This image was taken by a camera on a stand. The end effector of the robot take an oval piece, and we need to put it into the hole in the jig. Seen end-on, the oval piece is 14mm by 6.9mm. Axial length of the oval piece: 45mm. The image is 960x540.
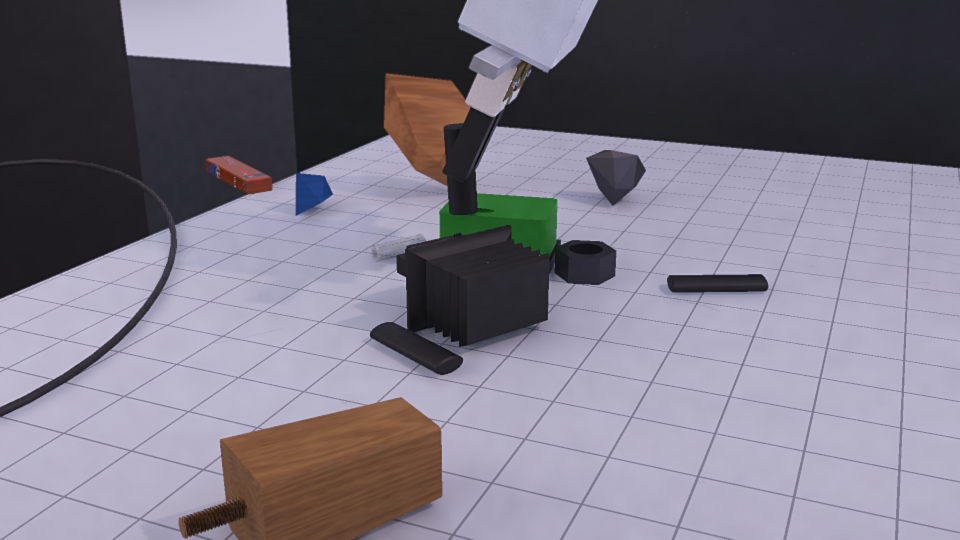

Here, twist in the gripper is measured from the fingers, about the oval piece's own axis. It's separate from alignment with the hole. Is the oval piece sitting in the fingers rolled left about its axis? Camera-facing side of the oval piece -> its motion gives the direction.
No
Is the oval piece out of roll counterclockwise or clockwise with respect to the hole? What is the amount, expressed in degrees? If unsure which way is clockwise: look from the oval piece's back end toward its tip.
14 degrees counterclockwise
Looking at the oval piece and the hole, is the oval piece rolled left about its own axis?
No
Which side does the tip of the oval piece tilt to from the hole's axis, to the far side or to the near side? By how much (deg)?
7 degrees to the far side
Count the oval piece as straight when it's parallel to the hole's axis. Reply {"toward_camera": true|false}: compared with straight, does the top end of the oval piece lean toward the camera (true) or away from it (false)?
{"toward_camera": true}
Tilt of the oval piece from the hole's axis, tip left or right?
Right
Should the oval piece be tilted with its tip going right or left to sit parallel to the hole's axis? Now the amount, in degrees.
3 degrees left
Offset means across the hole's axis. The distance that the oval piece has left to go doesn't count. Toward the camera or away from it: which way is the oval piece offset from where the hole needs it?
Toward
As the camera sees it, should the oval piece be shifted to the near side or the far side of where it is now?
the far side
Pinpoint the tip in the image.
(463, 212)
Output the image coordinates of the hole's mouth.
(479, 210)
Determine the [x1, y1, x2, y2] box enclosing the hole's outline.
[465, 207, 494, 212]
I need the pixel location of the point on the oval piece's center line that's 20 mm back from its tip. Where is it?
(461, 174)
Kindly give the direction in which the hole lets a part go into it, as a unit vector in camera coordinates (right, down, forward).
[0.00, 0.94, 0.35]
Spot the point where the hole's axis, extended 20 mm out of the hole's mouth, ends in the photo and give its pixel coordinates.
(479, 170)
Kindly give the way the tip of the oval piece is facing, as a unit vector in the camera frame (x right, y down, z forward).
[0.05, 0.89, 0.46]
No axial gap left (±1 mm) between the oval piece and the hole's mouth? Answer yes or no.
Yes
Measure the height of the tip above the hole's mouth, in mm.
0.6
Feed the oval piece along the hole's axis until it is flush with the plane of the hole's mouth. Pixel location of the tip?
(463, 214)
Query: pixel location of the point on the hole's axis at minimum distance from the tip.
(479, 209)
